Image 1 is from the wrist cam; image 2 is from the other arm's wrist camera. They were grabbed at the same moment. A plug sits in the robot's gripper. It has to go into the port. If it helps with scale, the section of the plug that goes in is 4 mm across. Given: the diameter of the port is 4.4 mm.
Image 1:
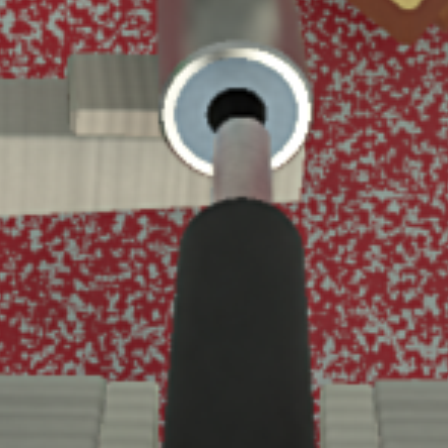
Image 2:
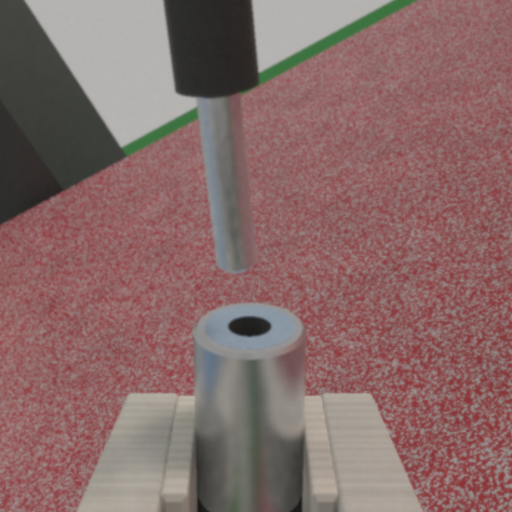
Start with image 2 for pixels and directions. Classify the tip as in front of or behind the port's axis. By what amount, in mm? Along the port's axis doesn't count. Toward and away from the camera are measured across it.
0.1 mm behind
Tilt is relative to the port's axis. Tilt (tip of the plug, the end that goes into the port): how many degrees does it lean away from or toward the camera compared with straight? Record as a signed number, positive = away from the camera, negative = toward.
3°
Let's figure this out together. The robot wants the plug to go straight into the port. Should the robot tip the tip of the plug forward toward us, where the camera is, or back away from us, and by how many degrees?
Forward toward us, 3 degrees.
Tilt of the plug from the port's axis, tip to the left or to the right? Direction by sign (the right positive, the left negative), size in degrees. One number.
5
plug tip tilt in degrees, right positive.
5
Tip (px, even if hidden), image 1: (242, 141)
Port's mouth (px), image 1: (236, 114)
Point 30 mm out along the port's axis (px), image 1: (258, 351)
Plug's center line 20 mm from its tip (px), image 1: (241, 270)
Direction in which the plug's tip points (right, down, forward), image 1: [0.01, -0.24, 0.97]
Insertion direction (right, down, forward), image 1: [-0.04, -0.33, 0.94]
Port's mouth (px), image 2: (249, 326)
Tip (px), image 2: (237, 266)
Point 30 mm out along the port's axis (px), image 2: (249, 19)
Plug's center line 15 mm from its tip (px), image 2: (220, 118)
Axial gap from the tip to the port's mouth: 6.4 mm
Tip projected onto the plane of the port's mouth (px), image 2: (237, 326)
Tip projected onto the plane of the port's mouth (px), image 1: (238, 99)
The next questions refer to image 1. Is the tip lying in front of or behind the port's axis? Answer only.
In front
